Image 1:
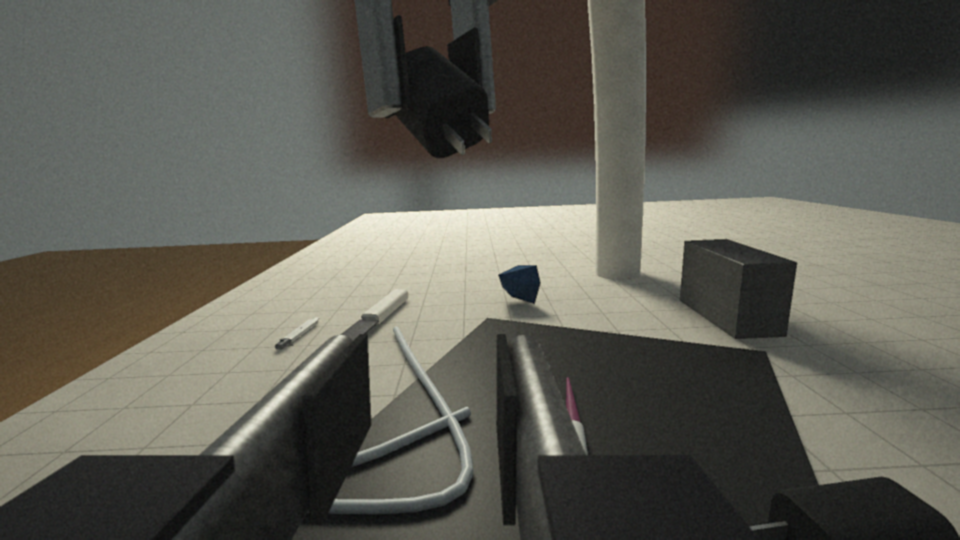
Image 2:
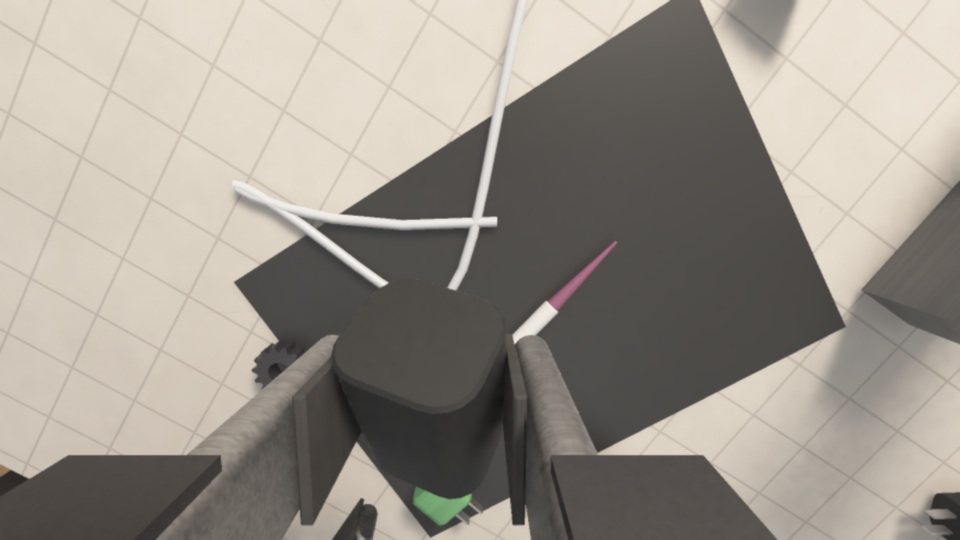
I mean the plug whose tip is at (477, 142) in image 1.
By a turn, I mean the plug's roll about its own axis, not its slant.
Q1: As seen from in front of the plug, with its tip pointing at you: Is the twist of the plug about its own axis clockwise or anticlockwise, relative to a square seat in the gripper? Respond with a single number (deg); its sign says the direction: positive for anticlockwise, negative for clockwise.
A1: 22.6

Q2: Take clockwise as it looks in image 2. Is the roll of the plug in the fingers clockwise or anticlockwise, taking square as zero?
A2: clockwise

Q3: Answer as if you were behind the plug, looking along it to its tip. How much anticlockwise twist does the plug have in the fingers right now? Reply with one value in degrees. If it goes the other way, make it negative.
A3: -22.6
